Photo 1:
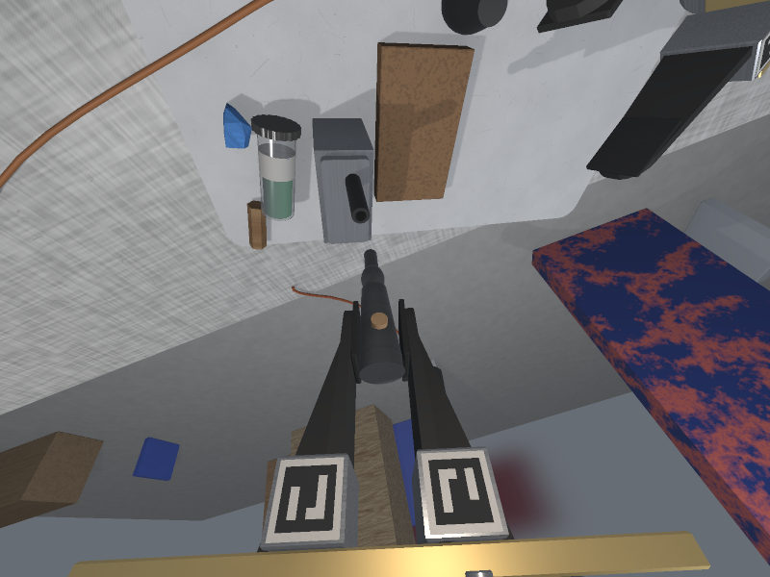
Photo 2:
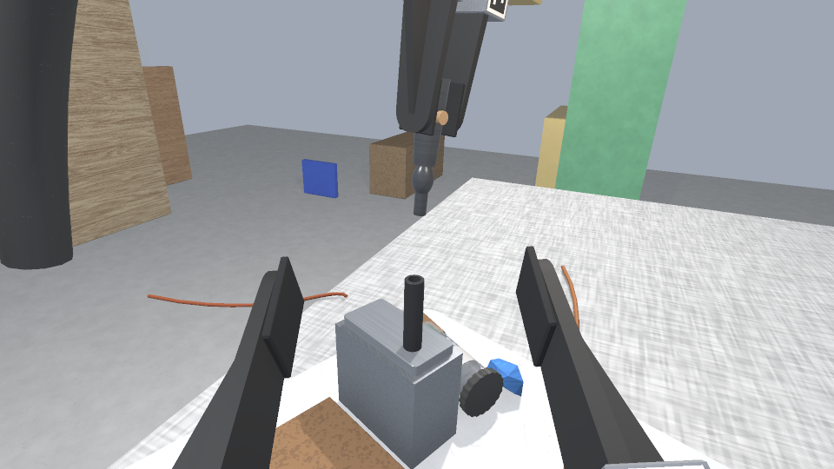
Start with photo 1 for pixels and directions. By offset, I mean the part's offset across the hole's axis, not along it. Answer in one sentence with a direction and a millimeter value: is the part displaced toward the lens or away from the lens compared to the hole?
It is displaced 2.0 mm toward the lens.
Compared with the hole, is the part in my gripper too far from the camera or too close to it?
It's too close to the camera.
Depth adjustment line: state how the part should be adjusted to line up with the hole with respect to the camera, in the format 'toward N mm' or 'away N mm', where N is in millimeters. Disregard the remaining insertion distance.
away 2.0 mm
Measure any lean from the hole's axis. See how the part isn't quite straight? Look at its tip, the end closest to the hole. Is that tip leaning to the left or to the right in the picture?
Right
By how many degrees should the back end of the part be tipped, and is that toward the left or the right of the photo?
5°, toward the right.
